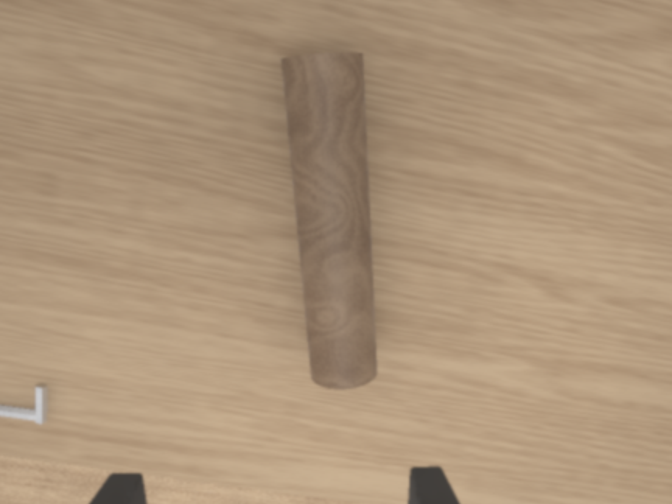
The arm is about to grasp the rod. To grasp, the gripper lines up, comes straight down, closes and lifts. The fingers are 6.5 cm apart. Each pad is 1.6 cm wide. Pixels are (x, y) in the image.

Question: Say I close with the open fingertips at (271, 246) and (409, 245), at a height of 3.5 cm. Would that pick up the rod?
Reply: No
